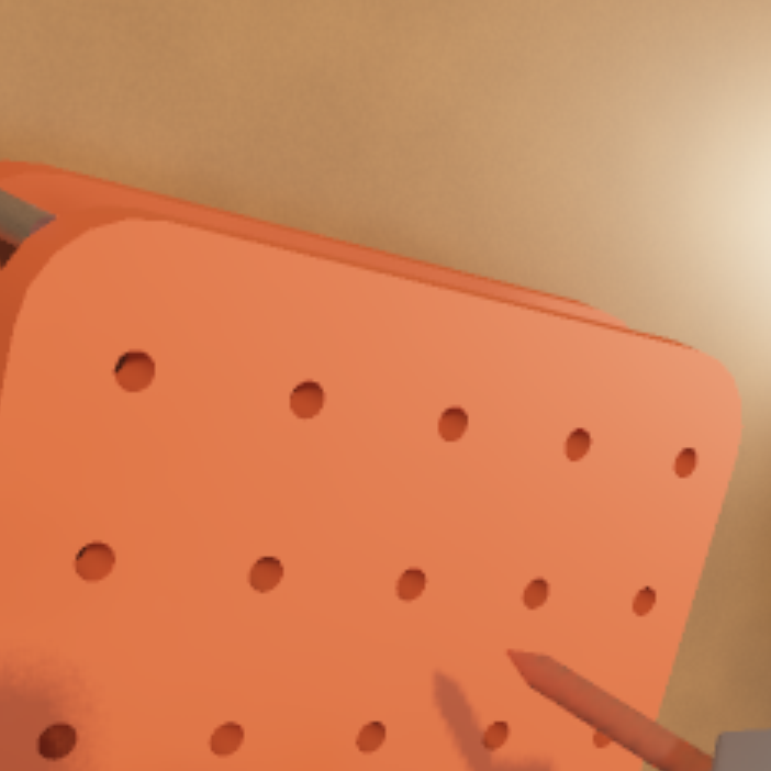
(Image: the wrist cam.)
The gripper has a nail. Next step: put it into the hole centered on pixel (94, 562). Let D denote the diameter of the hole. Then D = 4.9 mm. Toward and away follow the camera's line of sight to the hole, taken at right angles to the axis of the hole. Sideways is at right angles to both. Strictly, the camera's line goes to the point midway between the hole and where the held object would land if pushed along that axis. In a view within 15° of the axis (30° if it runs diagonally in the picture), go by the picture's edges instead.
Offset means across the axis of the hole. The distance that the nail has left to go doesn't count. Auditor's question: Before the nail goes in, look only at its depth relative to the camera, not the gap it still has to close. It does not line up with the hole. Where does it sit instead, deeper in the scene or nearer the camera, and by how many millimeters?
Deeper in the scene, 35.5 mm

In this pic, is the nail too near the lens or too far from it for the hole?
Too far

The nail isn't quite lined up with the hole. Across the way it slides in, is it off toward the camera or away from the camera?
away

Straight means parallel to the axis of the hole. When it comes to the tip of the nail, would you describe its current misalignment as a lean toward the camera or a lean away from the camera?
Away

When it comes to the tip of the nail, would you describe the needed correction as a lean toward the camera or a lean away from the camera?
Toward

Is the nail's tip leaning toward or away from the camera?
It's leaning away from the camera.
